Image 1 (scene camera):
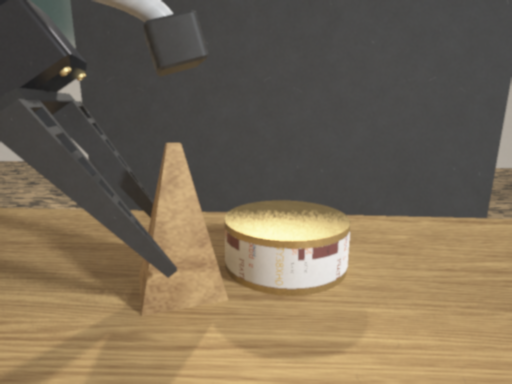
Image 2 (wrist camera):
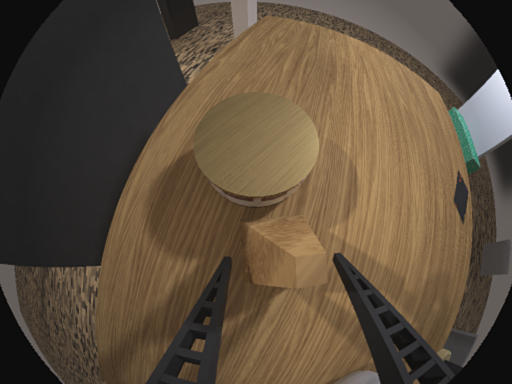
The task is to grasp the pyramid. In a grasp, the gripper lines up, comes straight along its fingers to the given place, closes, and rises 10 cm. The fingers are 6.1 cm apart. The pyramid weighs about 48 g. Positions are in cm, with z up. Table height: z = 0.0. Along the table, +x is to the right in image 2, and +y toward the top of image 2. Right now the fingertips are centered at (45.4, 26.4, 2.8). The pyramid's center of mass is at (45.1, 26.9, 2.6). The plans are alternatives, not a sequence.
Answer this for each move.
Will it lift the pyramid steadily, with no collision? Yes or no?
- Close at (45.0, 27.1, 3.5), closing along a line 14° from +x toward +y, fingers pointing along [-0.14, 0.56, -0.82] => Yes
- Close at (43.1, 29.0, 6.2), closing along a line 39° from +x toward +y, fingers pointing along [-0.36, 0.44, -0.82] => No
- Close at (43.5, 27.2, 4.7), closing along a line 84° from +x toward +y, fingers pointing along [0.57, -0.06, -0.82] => No
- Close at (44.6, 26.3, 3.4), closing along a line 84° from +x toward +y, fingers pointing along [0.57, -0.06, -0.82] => Yes
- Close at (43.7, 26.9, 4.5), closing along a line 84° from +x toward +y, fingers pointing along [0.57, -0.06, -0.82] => No
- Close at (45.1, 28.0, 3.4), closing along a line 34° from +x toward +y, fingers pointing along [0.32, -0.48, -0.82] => No
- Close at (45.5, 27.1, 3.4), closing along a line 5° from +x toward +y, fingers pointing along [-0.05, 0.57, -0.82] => Yes
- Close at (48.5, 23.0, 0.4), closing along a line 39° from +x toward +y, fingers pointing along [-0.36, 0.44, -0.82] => No
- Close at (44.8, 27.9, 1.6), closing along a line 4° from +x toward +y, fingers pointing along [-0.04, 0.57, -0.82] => Yes
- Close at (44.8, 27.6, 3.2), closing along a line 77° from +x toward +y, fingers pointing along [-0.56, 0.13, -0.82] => No
